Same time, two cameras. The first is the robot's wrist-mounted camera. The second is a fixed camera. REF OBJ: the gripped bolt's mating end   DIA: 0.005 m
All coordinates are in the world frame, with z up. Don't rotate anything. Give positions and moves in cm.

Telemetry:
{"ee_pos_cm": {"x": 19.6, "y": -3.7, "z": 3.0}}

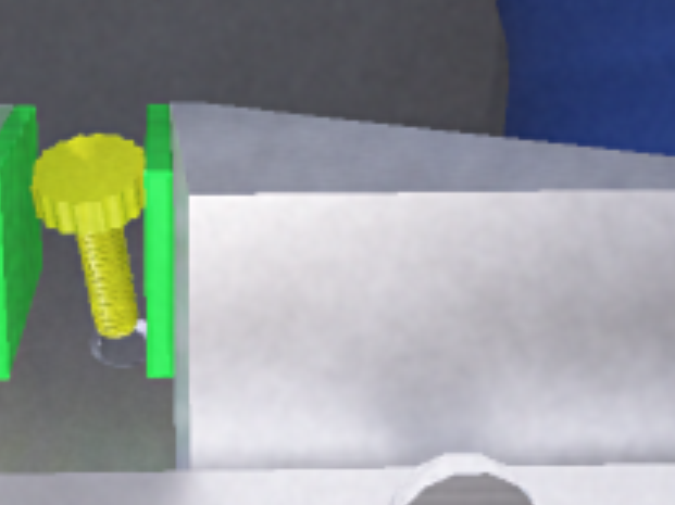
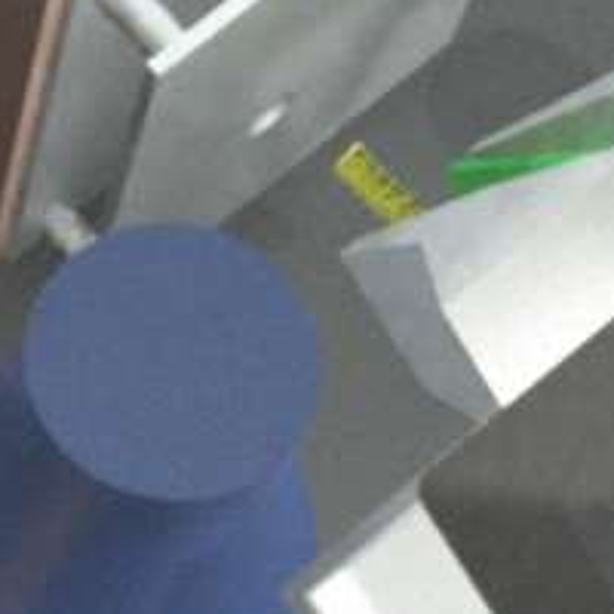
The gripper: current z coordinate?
3.0
